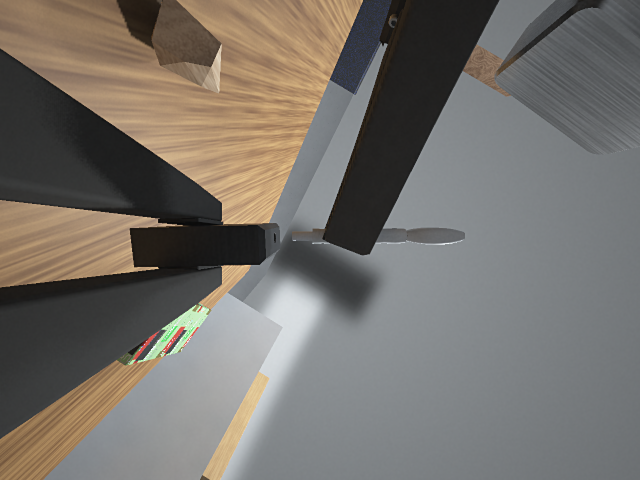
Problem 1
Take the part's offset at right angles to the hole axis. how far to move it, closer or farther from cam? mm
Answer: farther, 3 mm
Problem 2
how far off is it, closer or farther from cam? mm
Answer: closer, 3 mm
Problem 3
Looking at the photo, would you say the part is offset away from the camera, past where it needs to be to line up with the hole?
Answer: No
